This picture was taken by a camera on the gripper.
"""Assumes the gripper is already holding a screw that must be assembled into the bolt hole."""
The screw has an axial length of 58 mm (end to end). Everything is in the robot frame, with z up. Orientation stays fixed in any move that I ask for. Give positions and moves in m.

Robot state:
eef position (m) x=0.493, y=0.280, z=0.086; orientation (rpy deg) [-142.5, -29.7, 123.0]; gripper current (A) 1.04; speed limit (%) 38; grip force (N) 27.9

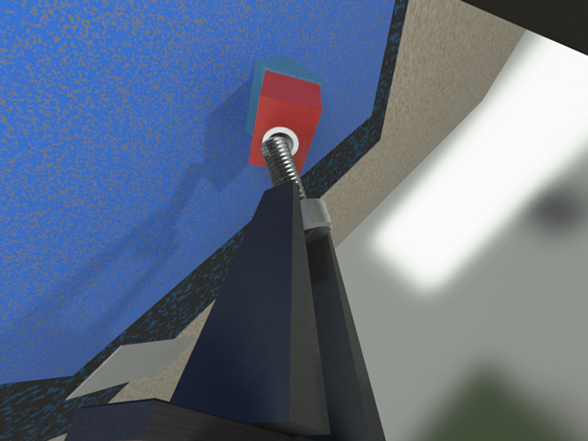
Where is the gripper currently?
x=0.493, y=0.280, z=0.086
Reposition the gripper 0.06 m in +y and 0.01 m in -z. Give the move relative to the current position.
x=0.000, y=0.060, z=-0.010
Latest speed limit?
38%
